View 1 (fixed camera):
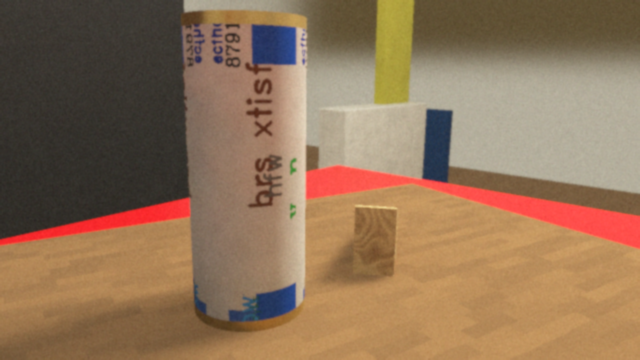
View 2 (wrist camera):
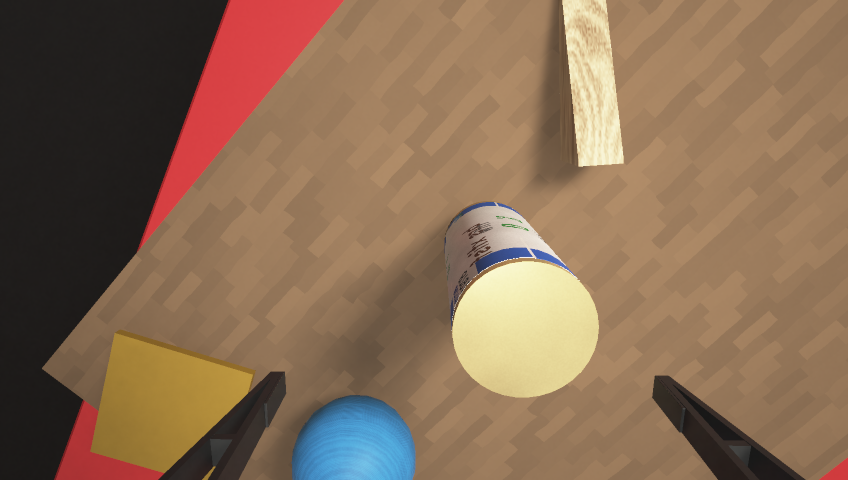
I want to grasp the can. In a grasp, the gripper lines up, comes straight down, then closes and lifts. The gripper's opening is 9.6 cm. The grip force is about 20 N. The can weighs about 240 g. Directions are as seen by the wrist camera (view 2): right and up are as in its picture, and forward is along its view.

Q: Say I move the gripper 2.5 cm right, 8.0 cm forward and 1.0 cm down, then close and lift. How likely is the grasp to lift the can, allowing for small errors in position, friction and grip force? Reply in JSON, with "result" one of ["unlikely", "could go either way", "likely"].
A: {"result": "unlikely"}

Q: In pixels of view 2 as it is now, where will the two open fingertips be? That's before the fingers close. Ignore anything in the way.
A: (395, 355) and (627, 357)

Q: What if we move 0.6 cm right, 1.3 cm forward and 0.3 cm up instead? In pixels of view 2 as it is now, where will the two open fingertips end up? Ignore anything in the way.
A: (318, 359) and (653, 362)

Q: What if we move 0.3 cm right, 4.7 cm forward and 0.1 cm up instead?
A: (328, 342) and (602, 344)

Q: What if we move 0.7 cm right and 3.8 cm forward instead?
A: (335, 351) and (623, 354)

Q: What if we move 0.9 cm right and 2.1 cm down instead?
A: (319, 463) and (687, 468)

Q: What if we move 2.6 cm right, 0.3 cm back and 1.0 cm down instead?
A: (384, 423) and (760, 427)

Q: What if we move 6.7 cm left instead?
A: (32, 382) and (396, 386)

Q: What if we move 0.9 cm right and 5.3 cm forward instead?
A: (349, 342) and (614, 345)
